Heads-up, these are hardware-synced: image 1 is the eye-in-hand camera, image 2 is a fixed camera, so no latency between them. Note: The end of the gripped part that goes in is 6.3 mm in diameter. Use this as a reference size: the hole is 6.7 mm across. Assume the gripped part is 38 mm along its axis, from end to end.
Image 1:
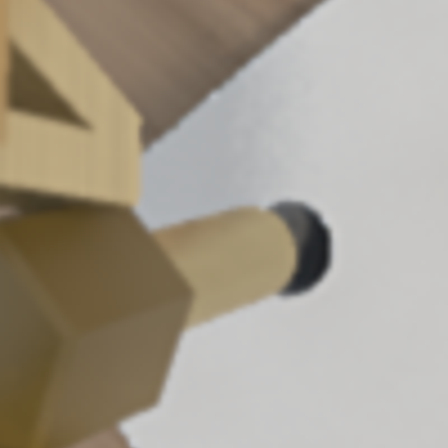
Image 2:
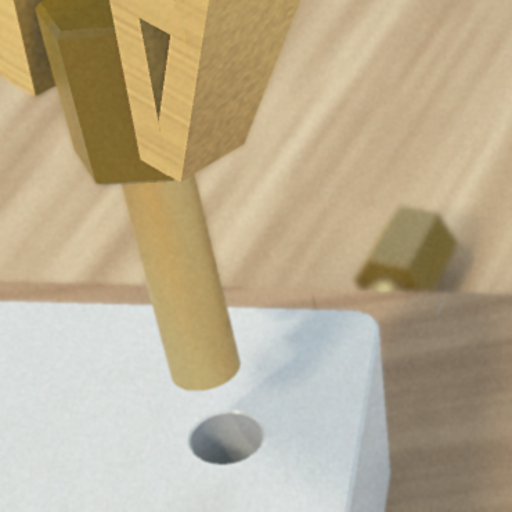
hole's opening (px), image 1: (285, 248)
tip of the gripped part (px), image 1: (250, 253)
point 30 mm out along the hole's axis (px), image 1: (92, 237)
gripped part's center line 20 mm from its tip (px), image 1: (115, 298)
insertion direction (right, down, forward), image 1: [0.29, -0.07, 0.95]
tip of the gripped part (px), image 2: (205, 369)
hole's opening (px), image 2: (226, 436)
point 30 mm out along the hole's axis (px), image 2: (190, 178)
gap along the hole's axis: 9 mm
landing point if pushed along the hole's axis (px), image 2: (216, 439)
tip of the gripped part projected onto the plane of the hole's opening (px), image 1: (297, 256)
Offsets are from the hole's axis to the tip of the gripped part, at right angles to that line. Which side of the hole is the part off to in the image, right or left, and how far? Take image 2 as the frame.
Left, 1 mm
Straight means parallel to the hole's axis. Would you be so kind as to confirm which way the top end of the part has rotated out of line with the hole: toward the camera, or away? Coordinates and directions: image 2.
Away
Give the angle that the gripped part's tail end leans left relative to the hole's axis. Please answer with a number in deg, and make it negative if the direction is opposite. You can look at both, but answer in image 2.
5
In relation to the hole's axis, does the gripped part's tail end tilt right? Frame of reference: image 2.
no
